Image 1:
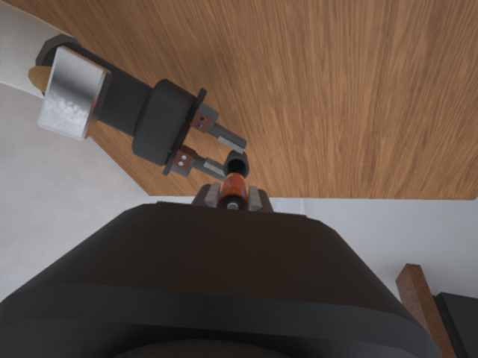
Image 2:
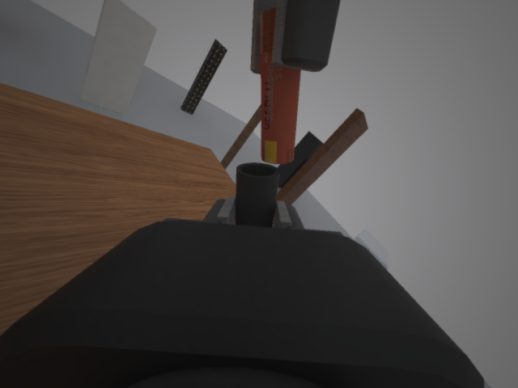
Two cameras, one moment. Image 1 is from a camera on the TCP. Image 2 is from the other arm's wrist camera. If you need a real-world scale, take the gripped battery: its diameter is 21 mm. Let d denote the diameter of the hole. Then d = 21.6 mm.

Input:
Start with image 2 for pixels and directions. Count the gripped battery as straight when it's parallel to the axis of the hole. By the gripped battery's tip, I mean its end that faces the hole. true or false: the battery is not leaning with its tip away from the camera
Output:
false

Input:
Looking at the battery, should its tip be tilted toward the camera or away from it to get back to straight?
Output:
toward

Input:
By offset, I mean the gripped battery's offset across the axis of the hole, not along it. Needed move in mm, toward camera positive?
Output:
5.8 mm

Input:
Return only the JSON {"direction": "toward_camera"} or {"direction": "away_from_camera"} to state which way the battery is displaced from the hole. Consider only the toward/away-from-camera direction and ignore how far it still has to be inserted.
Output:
{"direction": "away_from_camera"}

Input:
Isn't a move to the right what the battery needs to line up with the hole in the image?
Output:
No

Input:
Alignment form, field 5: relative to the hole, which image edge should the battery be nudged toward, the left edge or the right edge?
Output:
Left edge

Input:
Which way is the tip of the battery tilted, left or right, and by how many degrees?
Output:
Right, 5 degrees

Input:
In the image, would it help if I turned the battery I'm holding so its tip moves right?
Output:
No
